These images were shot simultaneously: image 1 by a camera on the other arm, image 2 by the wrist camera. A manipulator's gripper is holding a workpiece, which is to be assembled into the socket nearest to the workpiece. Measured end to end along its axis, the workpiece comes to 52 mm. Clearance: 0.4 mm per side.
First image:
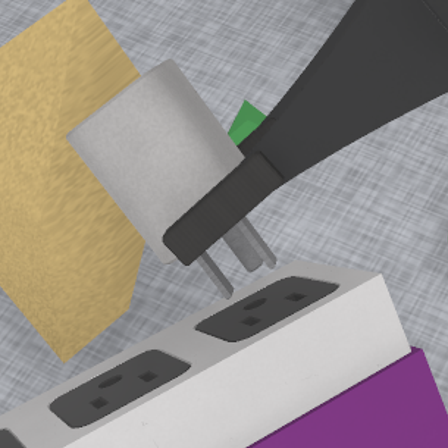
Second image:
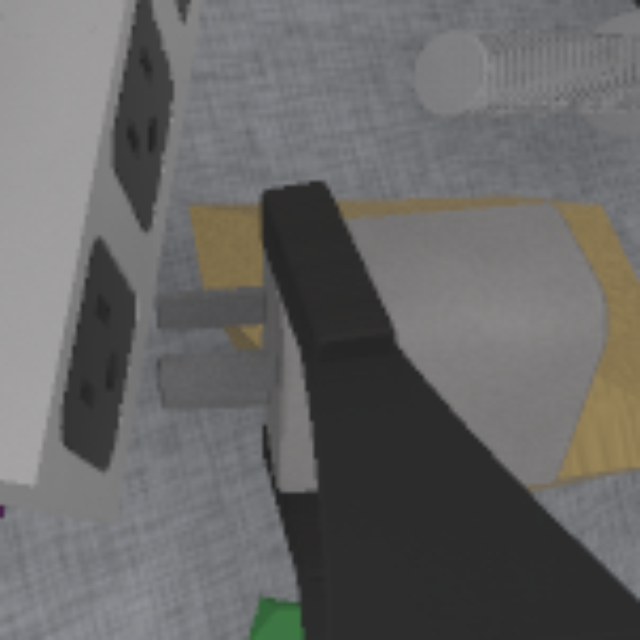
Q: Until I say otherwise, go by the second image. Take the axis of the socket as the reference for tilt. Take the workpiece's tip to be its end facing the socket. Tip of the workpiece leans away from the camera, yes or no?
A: No
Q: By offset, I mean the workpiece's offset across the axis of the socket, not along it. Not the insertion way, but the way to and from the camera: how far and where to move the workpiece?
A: 1.6 mm farther from the camera
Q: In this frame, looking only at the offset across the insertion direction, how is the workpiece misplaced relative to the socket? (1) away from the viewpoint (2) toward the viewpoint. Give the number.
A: 2
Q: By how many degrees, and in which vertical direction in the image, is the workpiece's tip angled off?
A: 10° down
